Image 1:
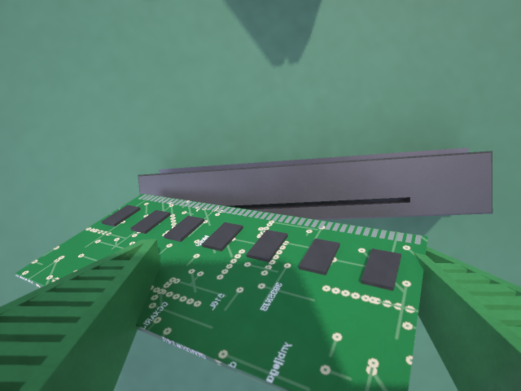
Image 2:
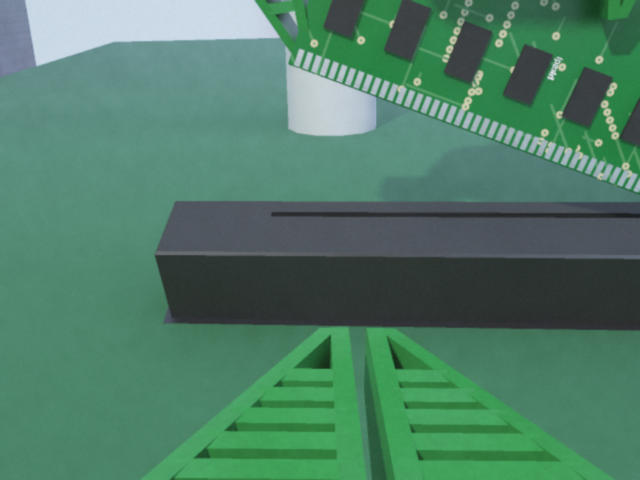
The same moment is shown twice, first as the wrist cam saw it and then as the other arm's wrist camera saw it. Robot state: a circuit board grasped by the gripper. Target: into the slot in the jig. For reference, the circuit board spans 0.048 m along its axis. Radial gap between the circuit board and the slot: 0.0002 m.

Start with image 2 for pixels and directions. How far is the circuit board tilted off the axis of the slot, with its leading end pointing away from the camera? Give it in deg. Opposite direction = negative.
-26

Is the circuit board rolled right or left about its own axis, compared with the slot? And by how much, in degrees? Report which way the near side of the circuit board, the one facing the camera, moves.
left, 4°

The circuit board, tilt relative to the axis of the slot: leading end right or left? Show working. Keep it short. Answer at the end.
Leading end at (492, 140)
20 mm back along its center line: (531, 53)
If it were straight, that would be at (506, 56)
The difference has a component of 25.6 px right
At about 4.9 px/mm, that's 25.6 / 4.9 = 5.2 mm
Its rear end leans asin(5.2 / 20) = 15° that way, so its leading end points left
So: left

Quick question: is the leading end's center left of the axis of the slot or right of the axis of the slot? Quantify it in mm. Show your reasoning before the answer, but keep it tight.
Leading end at (492, 140), slot at (466, 214)
Gap along the axis ≈ 22.5 mm
Pushed straight in, it lands at (480, 218)
Its miss has a component of 14.1 px right
Scale that way ≈ 4.1 px/mm
Offset = 14.1 / 4.1 = 3.4 mm
So: right, 3.4 mm

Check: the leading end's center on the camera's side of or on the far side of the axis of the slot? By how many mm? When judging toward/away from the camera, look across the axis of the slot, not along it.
camera's side, 0.5 mm
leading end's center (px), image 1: (253, 212)
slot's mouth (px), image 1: (272, 206)
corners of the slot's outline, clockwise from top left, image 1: (158, 209), (403, 197), (403, 202), (158, 213)
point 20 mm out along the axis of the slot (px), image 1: (264, 214)
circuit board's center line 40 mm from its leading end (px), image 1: (167, 302)
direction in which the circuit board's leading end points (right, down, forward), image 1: [0.46, -0.46, 0.76]
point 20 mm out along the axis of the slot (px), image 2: (476, 146)
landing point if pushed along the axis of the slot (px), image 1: (264, 203)
